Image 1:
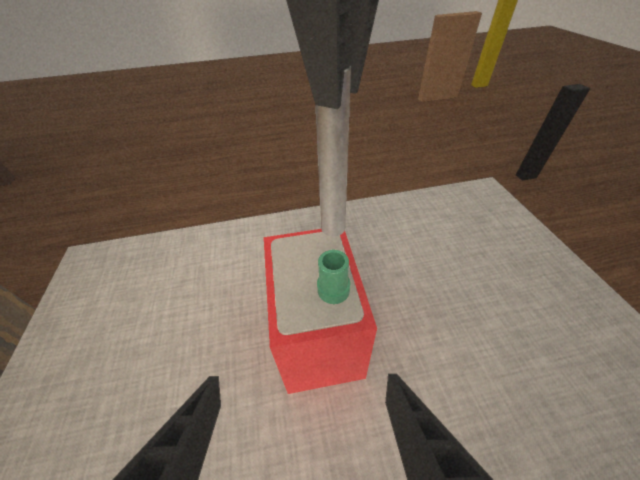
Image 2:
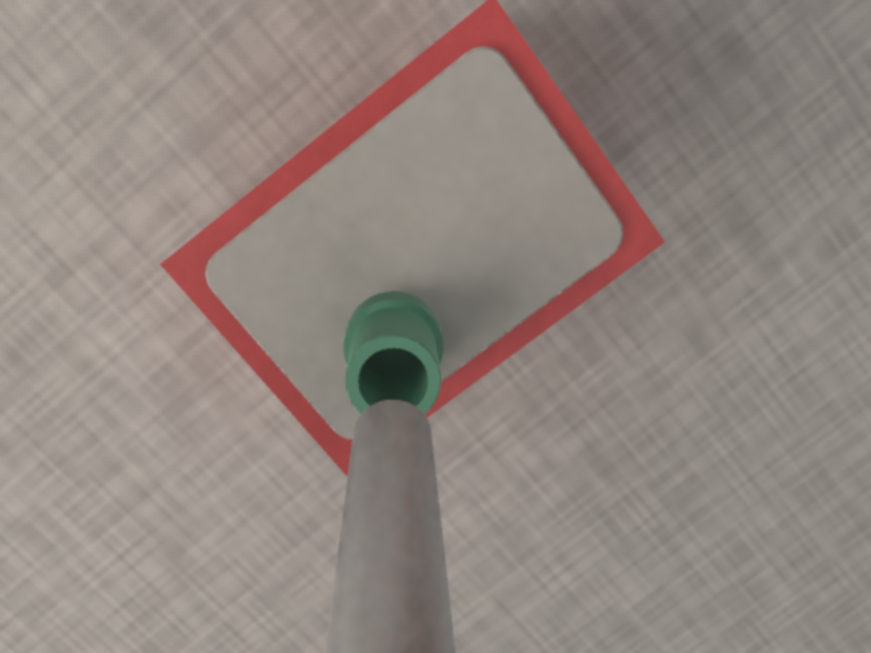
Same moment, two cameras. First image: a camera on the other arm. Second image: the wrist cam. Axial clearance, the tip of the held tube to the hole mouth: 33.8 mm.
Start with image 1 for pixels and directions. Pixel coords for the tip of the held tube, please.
(333, 227)
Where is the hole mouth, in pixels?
(333, 260)
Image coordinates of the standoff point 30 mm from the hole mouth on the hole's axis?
(333, 231)
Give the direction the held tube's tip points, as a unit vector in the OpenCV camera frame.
[0.04, 0.68, 0.73]
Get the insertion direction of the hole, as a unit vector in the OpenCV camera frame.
[0.04, 0.68, 0.73]
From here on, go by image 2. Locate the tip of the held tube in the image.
(392, 436)
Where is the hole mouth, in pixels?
(393, 381)
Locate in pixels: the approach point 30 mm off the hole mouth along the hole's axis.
(392, 429)
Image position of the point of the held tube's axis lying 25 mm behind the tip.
(391, 494)
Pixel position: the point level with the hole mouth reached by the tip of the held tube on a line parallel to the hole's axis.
(392, 381)
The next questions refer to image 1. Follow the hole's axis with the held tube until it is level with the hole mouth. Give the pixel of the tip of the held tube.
(333, 261)
